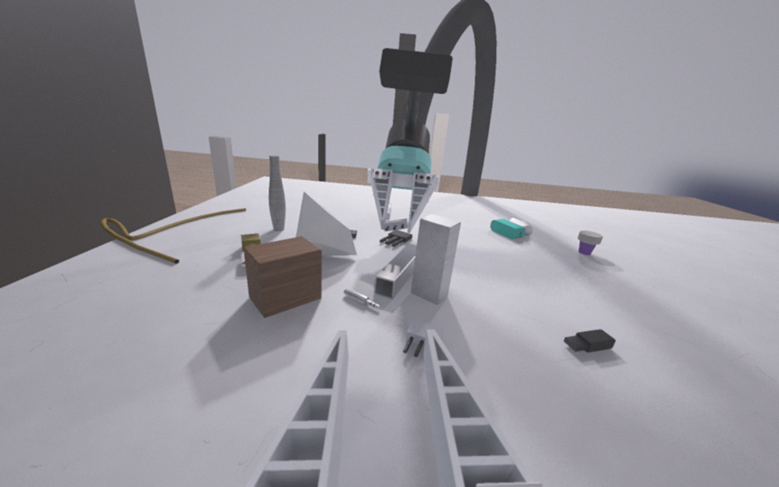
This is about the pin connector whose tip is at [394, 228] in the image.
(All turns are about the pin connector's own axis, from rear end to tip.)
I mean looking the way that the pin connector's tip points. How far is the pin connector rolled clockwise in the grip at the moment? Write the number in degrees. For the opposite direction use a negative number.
+14
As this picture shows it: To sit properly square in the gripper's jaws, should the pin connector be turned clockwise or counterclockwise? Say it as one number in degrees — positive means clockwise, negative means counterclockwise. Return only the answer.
+14
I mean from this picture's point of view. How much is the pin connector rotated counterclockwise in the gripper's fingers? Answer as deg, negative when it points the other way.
+14
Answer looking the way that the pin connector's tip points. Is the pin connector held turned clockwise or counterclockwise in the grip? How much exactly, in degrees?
Clockwise, 14°
